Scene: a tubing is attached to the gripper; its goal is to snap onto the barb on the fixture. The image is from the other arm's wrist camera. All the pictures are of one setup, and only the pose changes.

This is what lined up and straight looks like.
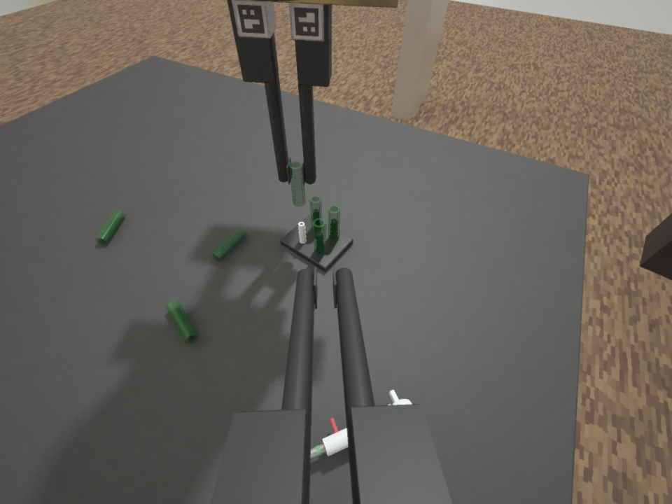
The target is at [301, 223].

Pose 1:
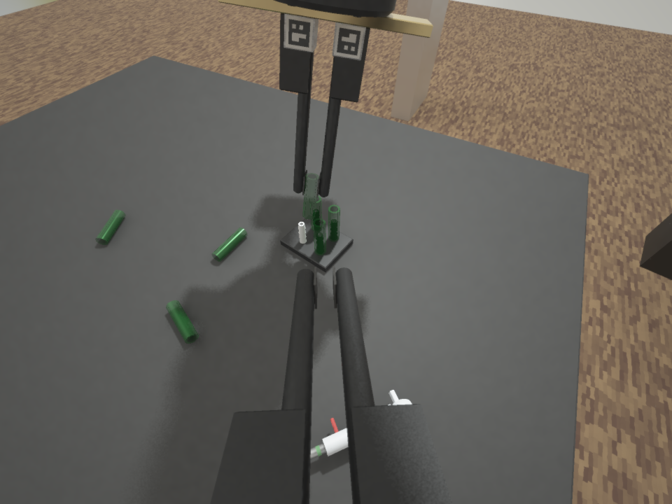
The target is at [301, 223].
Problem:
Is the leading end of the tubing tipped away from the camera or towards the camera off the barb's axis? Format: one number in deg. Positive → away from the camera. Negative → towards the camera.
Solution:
-8.5
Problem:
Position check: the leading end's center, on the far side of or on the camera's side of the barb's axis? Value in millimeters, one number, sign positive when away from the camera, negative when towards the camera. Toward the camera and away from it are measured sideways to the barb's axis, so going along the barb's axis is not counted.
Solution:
-5.0
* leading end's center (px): [308, 216]
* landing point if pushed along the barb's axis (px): [309, 227]

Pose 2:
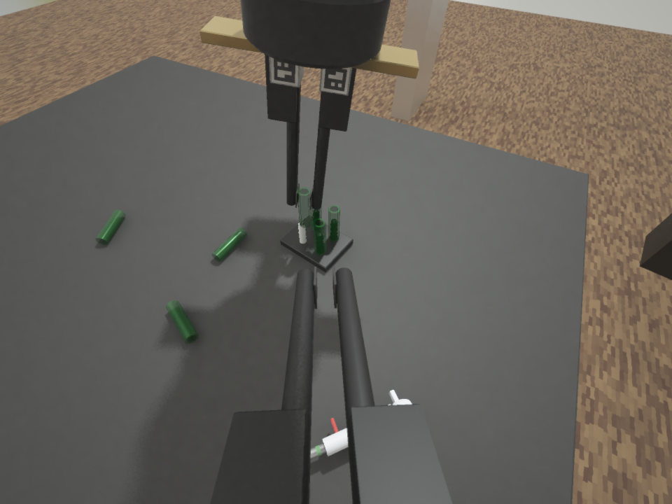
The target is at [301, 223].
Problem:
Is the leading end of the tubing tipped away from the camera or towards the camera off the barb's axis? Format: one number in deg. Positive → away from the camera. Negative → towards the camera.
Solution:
0.5
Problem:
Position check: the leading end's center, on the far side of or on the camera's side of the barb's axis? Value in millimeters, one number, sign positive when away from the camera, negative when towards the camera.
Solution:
-0.8
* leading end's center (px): [305, 224]
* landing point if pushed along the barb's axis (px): [305, 224]

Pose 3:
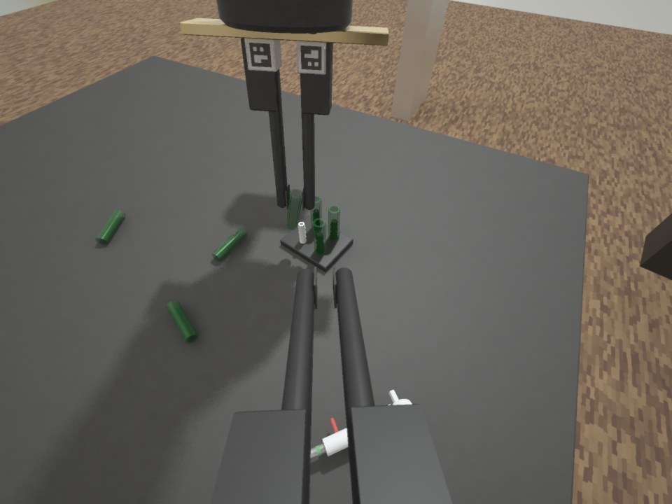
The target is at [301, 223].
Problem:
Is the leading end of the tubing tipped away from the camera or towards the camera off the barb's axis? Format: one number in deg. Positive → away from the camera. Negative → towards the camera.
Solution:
2.9
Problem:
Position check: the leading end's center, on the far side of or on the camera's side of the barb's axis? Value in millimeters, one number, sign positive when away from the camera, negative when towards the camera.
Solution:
-4.6
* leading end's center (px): [292, 225]
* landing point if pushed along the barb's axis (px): [292, 228]

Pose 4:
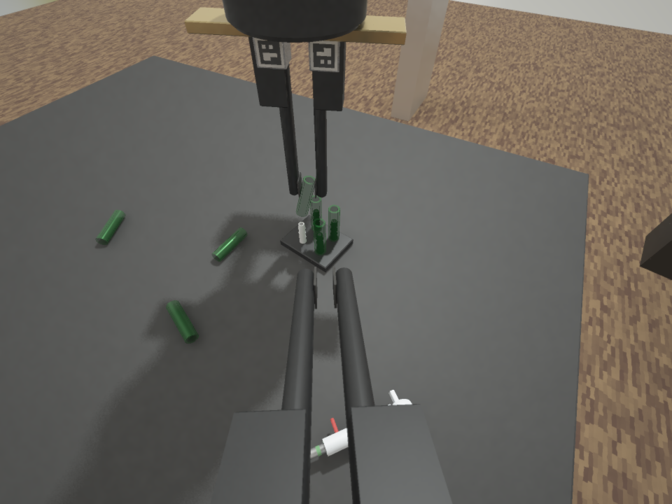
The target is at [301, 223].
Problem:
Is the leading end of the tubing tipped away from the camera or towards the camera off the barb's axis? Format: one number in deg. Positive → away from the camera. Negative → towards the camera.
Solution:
2.3
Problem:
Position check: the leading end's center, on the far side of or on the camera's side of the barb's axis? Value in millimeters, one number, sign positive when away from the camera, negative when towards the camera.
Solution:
5.0
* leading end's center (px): [301, 212]
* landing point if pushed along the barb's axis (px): [302, 219]

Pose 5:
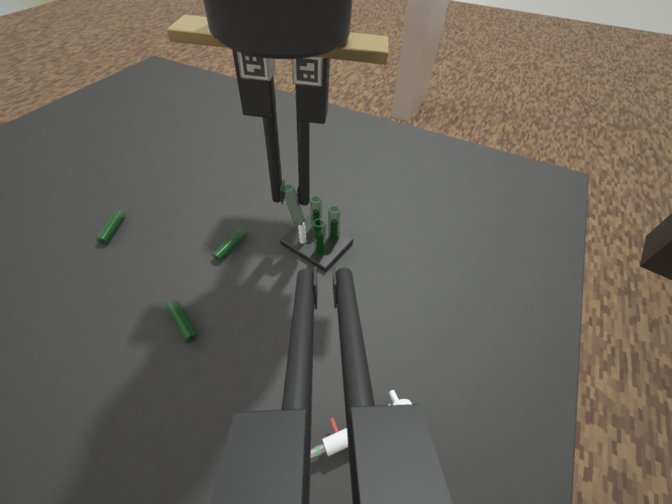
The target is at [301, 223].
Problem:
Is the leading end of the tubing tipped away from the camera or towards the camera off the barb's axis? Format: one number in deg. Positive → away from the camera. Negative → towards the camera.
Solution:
-2.5
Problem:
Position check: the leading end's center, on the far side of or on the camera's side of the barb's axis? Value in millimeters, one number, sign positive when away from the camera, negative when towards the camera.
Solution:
0.6
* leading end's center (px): [299, 221]
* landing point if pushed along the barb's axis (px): [299, 223]

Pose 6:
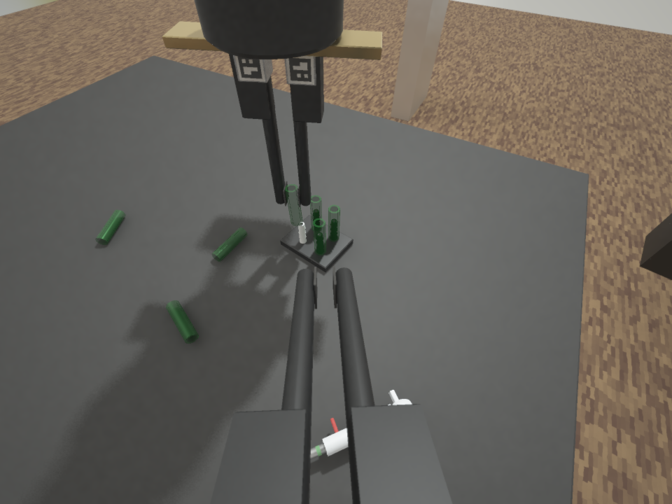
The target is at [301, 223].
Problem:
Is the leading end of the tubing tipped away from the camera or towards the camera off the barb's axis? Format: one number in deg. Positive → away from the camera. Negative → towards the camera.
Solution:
-2.5
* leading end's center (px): [297, 222]
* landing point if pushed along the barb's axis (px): [297, 224]

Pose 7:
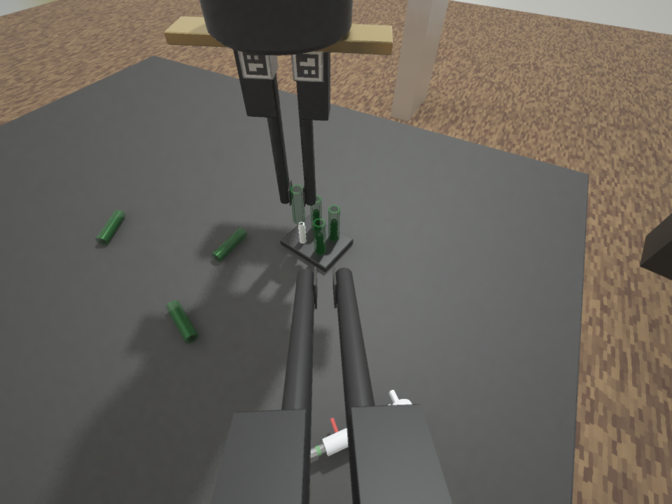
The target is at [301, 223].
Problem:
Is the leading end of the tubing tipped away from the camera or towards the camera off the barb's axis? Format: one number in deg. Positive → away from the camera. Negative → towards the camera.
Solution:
4.9
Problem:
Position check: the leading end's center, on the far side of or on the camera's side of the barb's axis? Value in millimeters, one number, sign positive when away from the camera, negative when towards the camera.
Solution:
-1.4
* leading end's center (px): [299, 220]
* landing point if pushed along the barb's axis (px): [299, 225]
